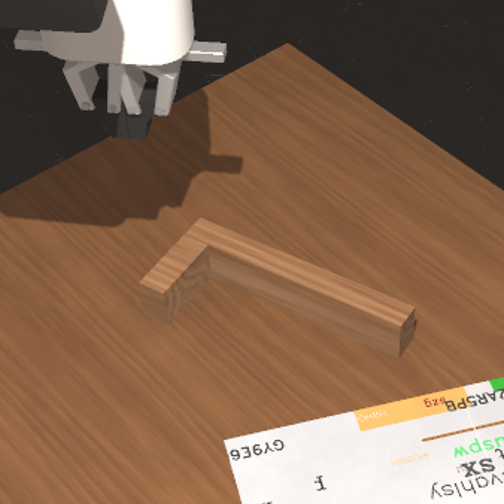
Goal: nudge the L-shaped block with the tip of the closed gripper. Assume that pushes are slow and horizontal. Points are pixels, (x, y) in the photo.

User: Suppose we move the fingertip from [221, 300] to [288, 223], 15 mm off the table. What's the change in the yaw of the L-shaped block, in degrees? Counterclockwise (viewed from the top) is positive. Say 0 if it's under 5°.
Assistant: -33
